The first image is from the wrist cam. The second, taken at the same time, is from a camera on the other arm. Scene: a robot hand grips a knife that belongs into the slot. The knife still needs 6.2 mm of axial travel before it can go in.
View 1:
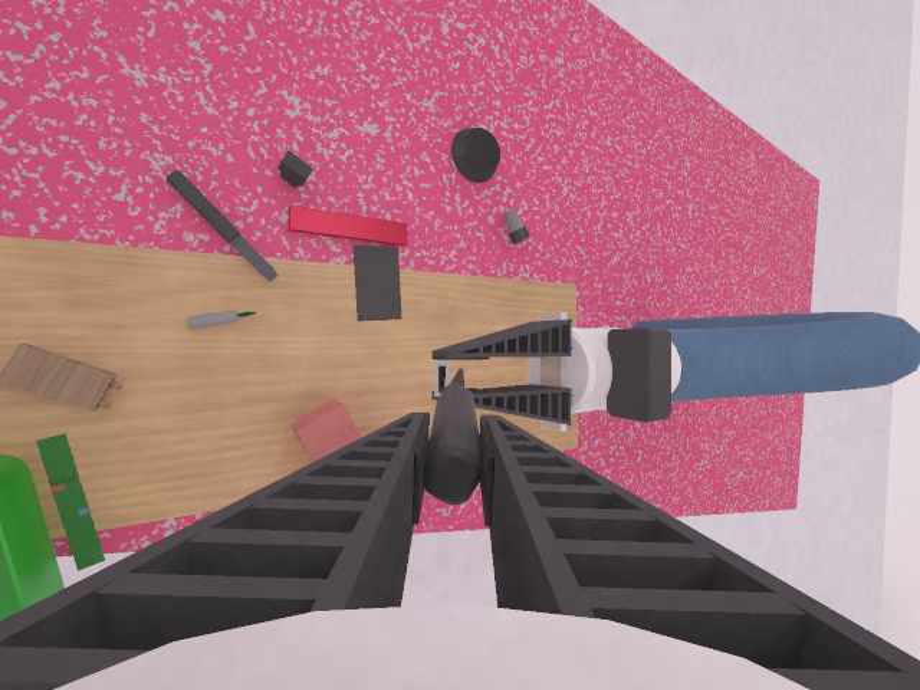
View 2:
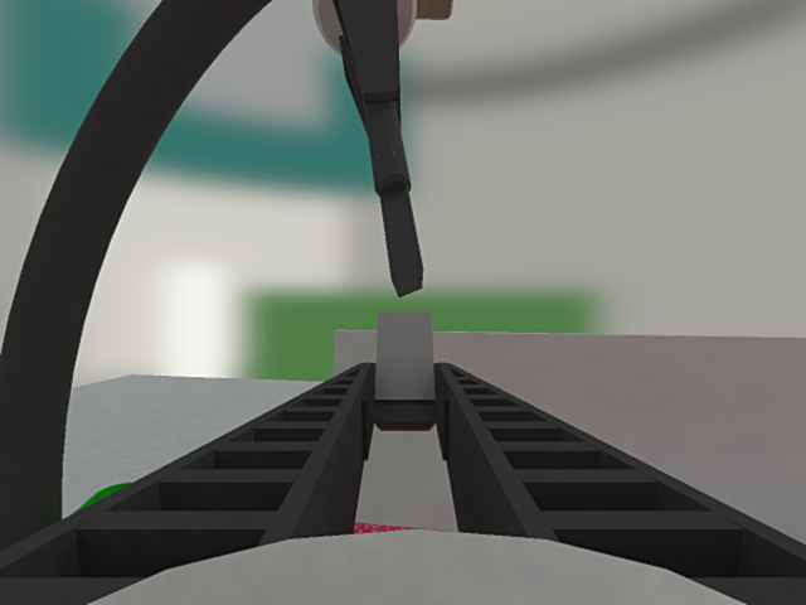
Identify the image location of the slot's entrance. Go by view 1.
[441, 379]

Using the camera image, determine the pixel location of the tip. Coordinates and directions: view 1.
[455, 376]

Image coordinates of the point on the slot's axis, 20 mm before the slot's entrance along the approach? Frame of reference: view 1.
[441, 382]

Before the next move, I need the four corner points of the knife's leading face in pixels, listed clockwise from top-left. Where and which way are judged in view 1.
[459, 368], [460, 369], [451, 384], [450, 383]

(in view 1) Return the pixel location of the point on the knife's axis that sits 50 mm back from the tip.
[454, 400]

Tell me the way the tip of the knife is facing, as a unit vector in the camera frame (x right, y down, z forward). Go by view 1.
[-0.01, -0.13, 0.99]

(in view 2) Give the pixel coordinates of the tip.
[410, 292]

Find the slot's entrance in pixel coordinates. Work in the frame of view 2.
[404, 317]

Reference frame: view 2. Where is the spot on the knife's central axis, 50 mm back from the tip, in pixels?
[393, 192]

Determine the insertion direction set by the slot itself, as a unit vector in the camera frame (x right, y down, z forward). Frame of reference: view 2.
[0.00, 0.88, -0.48]

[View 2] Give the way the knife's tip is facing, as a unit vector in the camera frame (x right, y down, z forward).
[0.13, 0.86, -0.49]

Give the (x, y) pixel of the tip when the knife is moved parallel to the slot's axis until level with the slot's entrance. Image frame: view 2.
[410, 307]

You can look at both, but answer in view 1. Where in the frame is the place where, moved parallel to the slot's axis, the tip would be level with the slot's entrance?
[455, 375]

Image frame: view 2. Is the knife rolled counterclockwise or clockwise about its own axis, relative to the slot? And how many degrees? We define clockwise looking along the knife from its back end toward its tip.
Clockwise, 30°

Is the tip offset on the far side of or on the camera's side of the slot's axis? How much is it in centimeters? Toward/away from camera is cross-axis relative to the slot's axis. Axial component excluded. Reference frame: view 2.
Camera's side, 0.73 cm

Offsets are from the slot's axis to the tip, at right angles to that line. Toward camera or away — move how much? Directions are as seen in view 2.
7.3 mm away from the camera.

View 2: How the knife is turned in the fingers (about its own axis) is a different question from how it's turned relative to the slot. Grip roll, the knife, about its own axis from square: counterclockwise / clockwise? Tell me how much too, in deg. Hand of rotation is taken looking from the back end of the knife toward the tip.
Clockwise, 28°

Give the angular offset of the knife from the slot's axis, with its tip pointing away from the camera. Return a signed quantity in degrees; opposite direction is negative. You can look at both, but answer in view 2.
-1

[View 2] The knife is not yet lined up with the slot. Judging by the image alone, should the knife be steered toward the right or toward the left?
Toward the left

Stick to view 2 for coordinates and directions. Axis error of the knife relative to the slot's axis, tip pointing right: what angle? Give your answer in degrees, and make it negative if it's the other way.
7

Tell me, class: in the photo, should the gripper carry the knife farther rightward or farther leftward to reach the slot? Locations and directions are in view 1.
It should carry it farther leftward.

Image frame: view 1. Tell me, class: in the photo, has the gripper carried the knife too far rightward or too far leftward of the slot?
It has carried it too far rightward.
